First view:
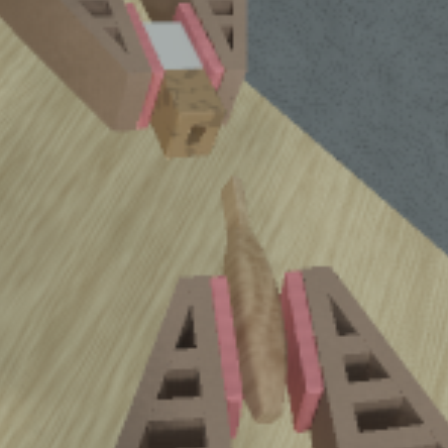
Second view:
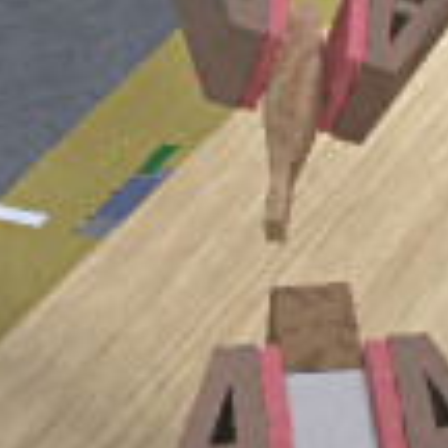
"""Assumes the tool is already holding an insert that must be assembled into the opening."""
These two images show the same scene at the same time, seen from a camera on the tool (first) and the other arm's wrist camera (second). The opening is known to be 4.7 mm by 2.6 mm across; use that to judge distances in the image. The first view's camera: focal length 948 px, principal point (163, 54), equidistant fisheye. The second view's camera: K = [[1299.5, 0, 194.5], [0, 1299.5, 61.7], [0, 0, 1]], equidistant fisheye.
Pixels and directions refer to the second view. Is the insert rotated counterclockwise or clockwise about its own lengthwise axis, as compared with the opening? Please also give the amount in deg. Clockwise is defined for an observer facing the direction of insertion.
Hard to tell from this view: probably between 25° clockwise and 8° counterclockwise. A closer look or another angle would help.
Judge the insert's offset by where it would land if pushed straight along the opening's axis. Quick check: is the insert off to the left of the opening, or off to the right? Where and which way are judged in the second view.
It's off to the left.
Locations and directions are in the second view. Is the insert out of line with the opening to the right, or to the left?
left
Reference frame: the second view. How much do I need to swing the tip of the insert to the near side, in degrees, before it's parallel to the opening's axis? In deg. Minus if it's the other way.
-6
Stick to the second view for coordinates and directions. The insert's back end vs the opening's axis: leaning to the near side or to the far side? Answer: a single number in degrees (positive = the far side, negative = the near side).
6
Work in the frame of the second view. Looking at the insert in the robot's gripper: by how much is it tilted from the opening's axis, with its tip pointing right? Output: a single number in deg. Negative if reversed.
-12
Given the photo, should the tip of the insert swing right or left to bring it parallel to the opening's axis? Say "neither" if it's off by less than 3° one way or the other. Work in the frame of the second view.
Right
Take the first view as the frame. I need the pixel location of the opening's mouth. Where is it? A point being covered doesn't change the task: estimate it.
(195, 136)
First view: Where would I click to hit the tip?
(232, 184)
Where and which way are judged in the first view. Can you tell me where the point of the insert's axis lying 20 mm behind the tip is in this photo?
(248, 290)
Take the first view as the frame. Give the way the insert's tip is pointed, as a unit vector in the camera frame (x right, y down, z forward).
[-0.08, -0.69, 0.72]
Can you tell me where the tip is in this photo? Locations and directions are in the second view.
(274, 231)
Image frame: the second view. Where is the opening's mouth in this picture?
(306, 310)
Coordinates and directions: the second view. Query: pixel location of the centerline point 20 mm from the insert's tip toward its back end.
(291, 113)
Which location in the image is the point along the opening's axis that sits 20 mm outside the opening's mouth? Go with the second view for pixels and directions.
(285, 171)
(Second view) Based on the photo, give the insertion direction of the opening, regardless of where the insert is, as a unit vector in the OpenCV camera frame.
[0.07, 0.70, -0.71]
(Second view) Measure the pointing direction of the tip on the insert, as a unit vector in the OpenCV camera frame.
[-0.15, 0.64, -0.75]
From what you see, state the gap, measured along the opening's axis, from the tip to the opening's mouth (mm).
11.1
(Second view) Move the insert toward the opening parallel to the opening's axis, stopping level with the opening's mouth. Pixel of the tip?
(285, 311)
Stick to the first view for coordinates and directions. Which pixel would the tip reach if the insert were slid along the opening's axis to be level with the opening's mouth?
(208, 135)
